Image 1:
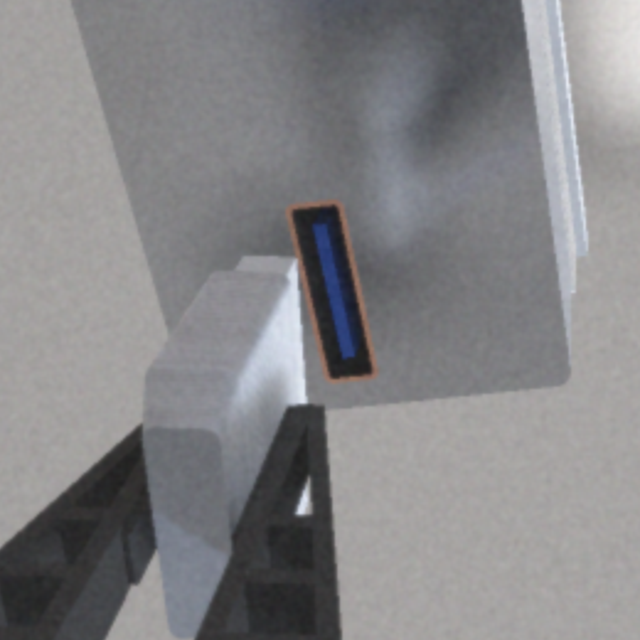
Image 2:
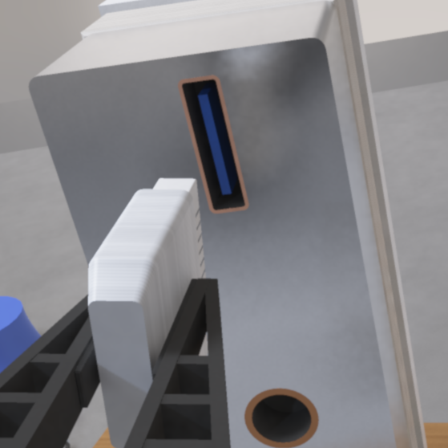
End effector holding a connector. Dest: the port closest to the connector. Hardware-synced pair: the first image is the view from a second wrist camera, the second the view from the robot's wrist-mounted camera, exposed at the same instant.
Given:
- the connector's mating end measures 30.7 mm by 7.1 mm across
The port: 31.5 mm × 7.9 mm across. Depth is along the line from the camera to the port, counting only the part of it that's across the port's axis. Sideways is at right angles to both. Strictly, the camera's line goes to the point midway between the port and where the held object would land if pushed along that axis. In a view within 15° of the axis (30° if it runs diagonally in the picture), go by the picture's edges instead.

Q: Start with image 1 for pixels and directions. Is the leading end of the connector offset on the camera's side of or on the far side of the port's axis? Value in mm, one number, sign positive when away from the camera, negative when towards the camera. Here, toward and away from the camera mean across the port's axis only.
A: -6
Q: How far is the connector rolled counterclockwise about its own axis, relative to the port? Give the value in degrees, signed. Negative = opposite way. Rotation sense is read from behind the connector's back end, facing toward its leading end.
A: -9
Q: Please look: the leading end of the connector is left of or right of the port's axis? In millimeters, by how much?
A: 4 mm left
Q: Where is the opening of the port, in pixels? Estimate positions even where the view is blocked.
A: (333, 294)
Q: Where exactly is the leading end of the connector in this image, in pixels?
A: (277, 358)
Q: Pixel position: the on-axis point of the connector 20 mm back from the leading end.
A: (245, 428)
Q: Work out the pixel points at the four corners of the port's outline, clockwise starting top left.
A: (290, 209), (337, 204), (374, 374), (329, 379)
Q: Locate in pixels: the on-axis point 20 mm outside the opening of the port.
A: (312, 345)
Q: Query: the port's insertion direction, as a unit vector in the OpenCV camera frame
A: [-0.01, -0.47, 0.88]
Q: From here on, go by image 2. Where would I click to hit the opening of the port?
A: (214, 147)
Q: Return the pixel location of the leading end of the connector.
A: (185, 250)
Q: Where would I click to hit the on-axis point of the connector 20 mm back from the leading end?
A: (162, 300)
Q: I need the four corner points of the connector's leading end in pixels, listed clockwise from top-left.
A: (159, 177), (196, 178), (210, 317), (175, 317)
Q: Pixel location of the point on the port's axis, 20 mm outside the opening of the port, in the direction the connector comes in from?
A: (198, 178)
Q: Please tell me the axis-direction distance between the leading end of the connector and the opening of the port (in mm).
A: 40
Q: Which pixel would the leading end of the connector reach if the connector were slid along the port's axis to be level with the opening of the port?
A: (220, 176)
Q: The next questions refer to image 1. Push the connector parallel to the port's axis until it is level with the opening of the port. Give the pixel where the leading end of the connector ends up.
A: (327, 254)
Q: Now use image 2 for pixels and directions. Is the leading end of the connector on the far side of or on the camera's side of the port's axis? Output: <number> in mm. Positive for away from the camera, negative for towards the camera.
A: 6
